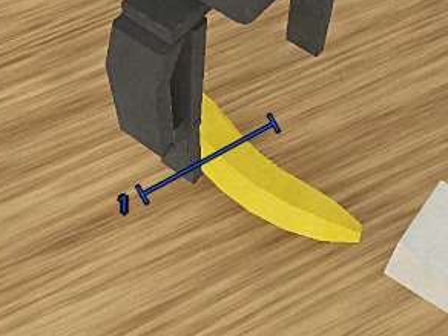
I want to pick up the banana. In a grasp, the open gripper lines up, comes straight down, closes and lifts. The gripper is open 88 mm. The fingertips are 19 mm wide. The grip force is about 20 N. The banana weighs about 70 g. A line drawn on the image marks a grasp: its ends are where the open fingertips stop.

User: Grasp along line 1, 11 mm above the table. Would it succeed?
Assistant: Yes
